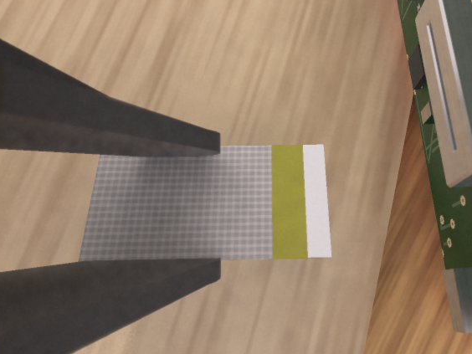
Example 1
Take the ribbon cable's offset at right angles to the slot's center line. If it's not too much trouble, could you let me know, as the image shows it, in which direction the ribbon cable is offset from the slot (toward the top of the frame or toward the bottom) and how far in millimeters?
Toward the bottom of the frame, 18.3 mm
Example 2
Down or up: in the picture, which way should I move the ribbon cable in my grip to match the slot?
up
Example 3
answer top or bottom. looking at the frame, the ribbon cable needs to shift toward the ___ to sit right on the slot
top
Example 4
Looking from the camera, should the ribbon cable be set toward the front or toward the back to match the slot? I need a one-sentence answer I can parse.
It should be set toward the front.
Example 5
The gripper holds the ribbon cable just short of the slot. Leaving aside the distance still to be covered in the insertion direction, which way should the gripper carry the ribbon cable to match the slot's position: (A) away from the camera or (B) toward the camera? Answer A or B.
B
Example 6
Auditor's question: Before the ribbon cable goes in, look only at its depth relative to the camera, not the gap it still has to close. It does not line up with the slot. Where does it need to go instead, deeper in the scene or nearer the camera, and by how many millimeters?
Nearer the camera, 10.1 mm
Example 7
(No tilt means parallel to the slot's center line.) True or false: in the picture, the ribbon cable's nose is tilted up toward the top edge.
False
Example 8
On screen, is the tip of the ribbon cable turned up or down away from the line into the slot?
down
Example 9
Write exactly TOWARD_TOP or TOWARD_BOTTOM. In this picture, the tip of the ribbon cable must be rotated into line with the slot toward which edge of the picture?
TOWARD_TOP
